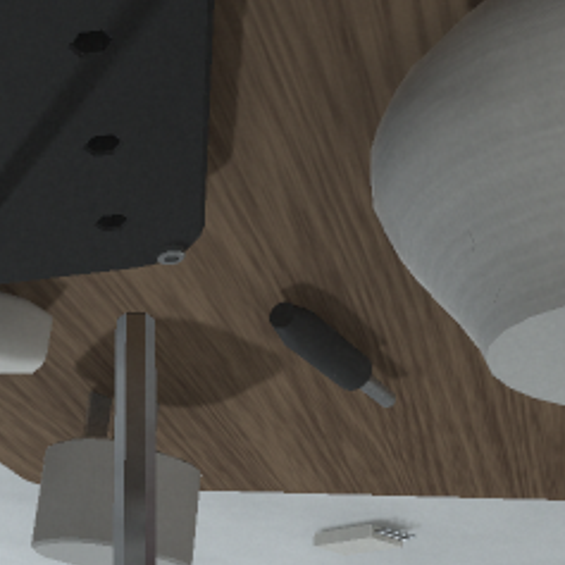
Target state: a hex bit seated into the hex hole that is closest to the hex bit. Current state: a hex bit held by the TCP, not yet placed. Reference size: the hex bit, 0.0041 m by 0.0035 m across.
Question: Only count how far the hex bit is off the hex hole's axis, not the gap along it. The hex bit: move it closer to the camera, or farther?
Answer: Closer

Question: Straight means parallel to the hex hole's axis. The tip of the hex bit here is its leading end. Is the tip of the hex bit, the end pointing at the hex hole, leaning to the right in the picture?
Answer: Yes

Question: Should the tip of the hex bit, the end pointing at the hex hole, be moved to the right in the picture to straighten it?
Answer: No

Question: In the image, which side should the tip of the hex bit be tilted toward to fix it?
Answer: Left

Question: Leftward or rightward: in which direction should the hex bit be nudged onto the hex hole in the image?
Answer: Leftward

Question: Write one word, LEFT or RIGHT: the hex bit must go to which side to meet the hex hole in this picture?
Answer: LEFT

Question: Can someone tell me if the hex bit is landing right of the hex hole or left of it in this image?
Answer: It's landing right of it.
